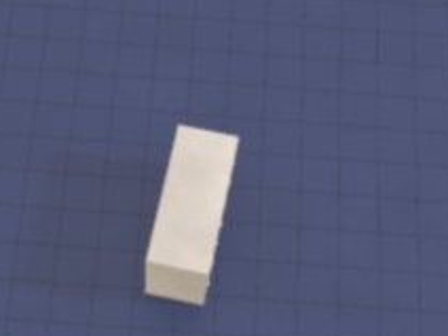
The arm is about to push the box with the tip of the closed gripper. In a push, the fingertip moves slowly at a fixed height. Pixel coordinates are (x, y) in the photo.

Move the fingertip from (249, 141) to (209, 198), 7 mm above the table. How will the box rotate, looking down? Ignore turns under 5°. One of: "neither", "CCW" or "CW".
neither
